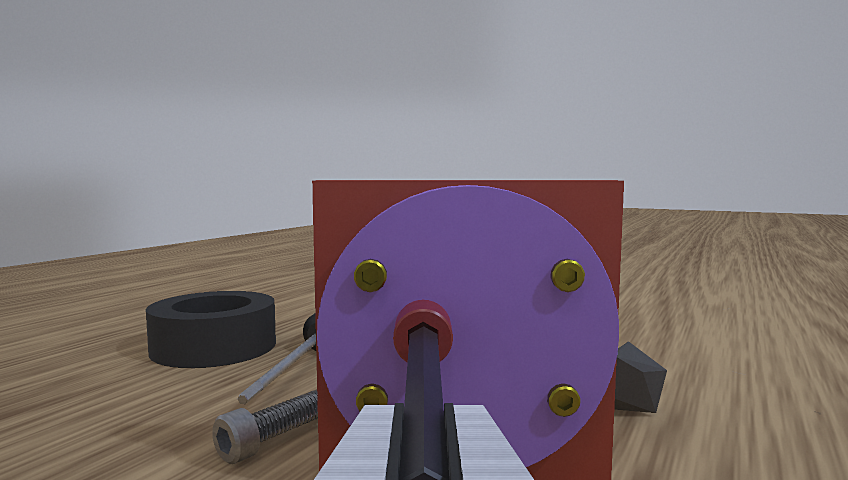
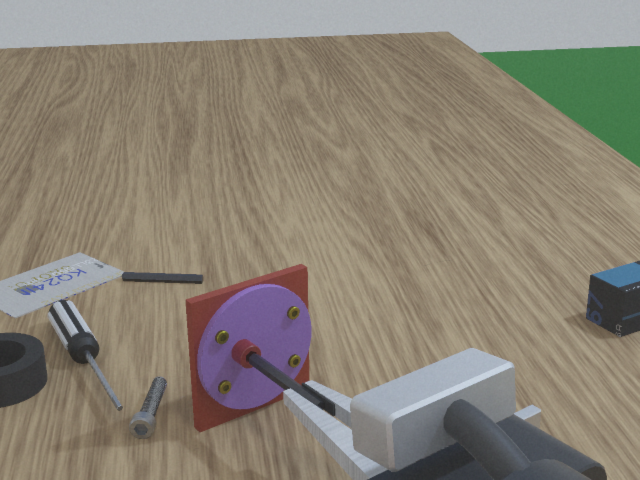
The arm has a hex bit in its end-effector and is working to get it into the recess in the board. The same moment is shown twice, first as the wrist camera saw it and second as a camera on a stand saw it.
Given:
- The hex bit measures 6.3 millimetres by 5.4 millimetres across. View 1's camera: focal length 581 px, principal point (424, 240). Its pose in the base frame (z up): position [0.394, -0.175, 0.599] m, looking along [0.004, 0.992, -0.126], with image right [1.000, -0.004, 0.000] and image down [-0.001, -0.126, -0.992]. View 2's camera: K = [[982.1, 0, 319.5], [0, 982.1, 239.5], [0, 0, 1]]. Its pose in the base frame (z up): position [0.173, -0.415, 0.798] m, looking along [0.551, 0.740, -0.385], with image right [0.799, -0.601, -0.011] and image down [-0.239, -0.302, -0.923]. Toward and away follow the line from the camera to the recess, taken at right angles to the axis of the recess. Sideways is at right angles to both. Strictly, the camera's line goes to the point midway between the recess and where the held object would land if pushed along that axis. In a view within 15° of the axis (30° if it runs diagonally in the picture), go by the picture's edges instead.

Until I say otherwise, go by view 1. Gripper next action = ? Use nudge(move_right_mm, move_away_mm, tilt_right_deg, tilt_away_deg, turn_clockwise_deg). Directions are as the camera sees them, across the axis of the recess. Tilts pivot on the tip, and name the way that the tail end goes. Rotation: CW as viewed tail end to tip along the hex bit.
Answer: nudge(-0.1, 0.0, 0, -1, 0)
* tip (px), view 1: (423, 341)
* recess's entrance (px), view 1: (423, 338)
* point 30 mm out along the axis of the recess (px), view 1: (422, 398)
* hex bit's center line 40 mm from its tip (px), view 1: (423, 436)
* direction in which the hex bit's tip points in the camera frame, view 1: [0.00, -0.14, 0.99]
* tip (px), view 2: (253, 358)
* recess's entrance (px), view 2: (251, 357)
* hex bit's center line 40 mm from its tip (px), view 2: (302, 394)
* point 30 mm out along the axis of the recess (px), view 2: (287, 383)
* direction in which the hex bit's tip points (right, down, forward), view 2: [-0.60, -0.31, 0.74]
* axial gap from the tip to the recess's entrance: 2 mm
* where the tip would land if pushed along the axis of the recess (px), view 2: (251, 357)
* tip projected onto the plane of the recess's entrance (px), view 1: (423, 338)
